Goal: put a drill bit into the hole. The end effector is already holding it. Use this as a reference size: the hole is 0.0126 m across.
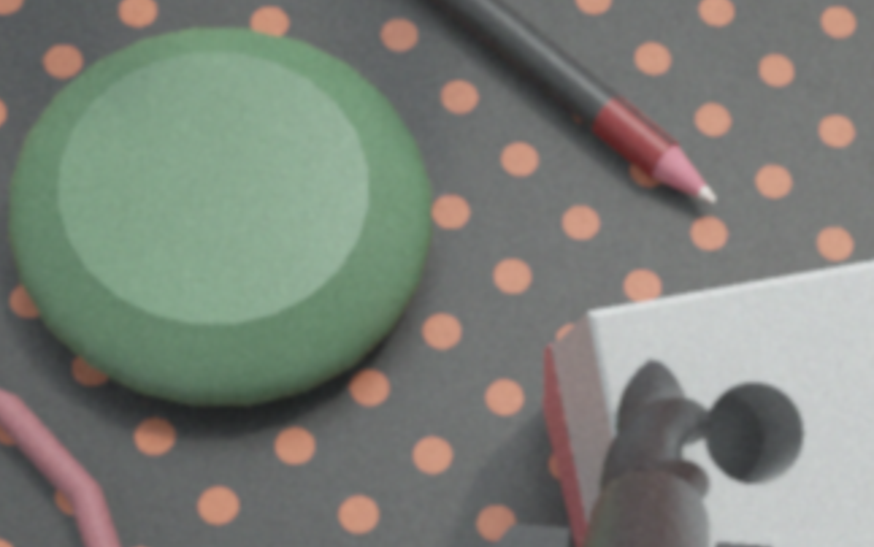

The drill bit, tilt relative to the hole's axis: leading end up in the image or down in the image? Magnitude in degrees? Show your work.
Leading end at (666, 402)
50 mm back along its center line: (651, 514)
If it were straight, that would be at (748, 375)
The difference has a component of 138.9 px down in the image
At about 10.78 px/mm, that's 138.9 / 10.78 = 12.9 mm
Its rear end leans asin(12.9 / 50) = 15° that way, so its leading end points up in the image
=> up, 15 degrees

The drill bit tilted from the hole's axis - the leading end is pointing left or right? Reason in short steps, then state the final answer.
Leading end at (666, 402)
50 mm back along its center line: (651, 514)
If it were straight, that would be at (748, 375)
The difference has a component of 92.9 px left
At about 10.54 px/mm, that's 92.9 / 10.54 = 8.8 mm
Its rear end leans asin(8.8 / 50) = 10° that way, so its leading end points right
=> right

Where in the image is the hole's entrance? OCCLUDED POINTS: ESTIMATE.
(754, 433)

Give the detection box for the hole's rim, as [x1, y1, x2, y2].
[703, 381, 804, 485]

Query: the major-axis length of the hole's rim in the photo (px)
104 px

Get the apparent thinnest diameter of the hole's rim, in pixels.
100 px

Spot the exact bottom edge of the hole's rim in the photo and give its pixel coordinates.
(754, 485)

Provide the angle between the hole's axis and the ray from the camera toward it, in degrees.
12 degrees

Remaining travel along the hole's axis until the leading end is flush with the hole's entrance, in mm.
Unclear from nearly end-on: roughly 0 to 10 mm. A look from the side would settle it.

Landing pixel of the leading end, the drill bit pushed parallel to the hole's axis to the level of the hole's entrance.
(663, 403)
